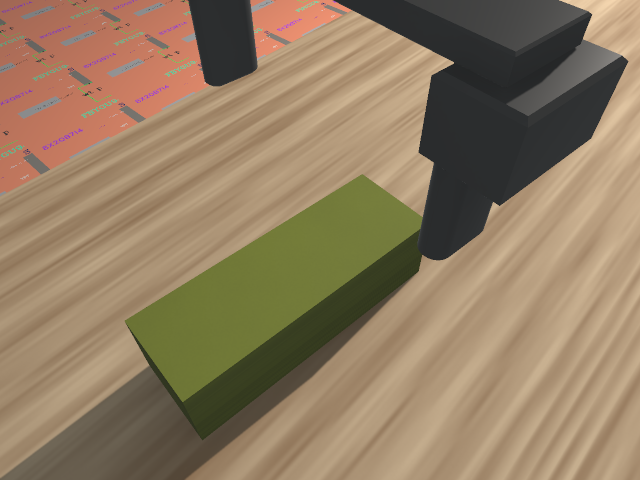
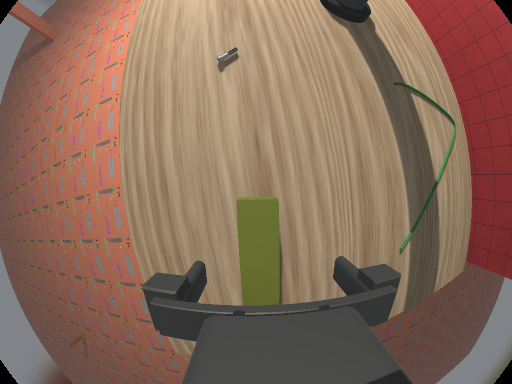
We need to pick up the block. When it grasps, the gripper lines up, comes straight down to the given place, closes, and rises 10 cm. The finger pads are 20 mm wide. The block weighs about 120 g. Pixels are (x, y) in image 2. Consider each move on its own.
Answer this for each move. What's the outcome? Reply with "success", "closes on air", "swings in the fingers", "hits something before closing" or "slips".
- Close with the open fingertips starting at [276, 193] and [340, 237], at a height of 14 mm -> hits something before closing
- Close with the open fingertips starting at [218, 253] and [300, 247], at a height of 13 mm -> success
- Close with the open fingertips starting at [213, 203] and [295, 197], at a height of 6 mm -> success
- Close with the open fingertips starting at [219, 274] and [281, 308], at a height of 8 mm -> slips
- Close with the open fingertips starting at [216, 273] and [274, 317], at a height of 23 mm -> slips
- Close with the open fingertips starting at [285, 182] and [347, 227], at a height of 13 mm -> closes on air
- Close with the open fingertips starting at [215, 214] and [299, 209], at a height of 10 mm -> success
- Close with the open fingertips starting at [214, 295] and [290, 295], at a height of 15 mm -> success
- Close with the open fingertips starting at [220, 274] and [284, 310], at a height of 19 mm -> slips
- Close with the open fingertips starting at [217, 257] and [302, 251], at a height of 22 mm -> success
